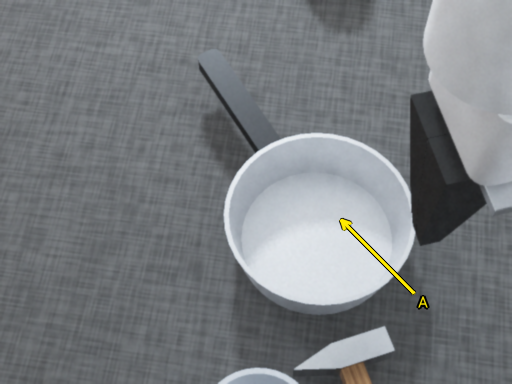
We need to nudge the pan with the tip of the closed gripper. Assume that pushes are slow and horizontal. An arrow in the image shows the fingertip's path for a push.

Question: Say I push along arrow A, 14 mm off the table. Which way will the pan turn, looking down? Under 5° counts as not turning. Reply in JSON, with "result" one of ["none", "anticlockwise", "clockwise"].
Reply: {"result": "anticlockwise"}

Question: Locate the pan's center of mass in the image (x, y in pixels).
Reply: (312, 223)
